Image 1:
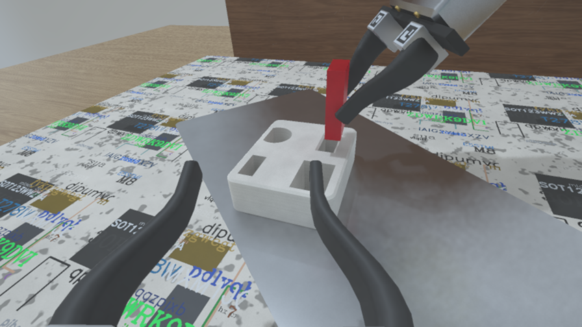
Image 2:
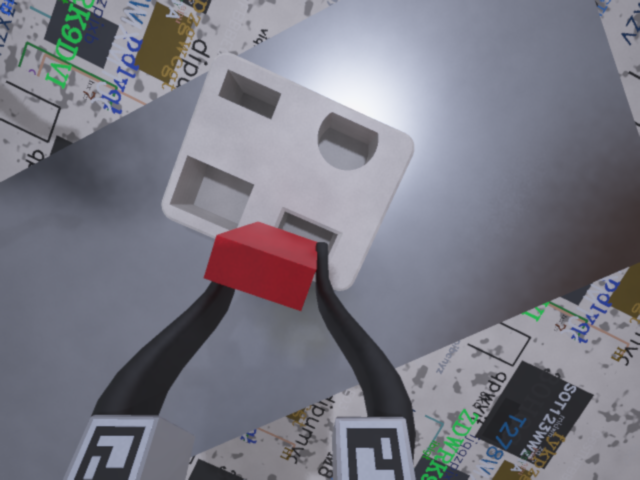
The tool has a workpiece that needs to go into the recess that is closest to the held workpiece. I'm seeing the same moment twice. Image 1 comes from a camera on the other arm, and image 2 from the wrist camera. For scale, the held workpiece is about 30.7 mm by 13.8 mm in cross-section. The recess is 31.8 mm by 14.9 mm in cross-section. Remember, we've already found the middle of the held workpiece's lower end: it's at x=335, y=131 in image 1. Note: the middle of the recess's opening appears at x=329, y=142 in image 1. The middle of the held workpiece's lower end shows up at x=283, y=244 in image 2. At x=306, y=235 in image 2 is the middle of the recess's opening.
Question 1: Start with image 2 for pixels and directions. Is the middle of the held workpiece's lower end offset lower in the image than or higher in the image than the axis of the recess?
Lower
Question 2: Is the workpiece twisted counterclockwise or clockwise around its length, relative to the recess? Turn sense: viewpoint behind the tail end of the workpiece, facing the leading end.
Counterclockwise
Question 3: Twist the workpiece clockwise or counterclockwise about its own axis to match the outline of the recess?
Clockwise
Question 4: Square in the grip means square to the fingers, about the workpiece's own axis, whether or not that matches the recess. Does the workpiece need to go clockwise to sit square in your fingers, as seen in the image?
No
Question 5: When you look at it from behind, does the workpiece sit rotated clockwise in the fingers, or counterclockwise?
clockwise
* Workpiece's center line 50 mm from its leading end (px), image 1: x=338, y=76
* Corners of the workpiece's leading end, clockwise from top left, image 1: x=330, y=123, x=344, y=124, x=340, y=141, x=324, y=139
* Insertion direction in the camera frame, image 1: [0.05, 0.82, 0.57]
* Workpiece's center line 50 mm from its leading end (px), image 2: x=265, y=266
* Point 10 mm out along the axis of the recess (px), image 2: x=305, y=237
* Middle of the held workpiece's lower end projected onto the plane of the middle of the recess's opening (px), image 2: x=287, y=240
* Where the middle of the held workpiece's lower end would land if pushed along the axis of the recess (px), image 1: x=334, y=147
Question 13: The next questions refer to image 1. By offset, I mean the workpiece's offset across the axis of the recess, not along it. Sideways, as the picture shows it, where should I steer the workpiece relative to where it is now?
Further left
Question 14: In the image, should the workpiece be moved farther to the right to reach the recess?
No
